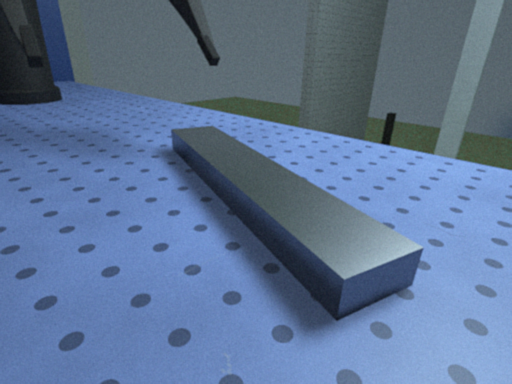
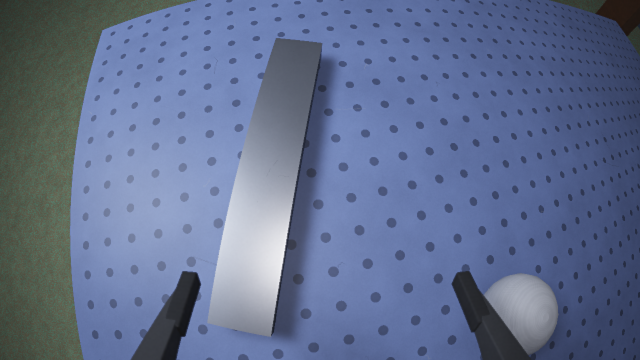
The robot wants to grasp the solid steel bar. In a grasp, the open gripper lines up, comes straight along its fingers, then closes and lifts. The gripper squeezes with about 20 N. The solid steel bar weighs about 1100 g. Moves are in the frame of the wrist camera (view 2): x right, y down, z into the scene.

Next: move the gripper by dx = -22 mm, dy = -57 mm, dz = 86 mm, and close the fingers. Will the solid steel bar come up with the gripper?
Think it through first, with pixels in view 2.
Open fingertips: (216, 153) and (370, 156)
Their height above the table: 8 mm
Way in: clear.
The fingers overlap it by 18 mm from their tips.
Width at the pads: 38 mm
Once gripped, the pads press on it about 5° from head-on.
Weight: about 1100 g
Center of mass: (271, 164)
The pads can hold that.
Answer: Yes
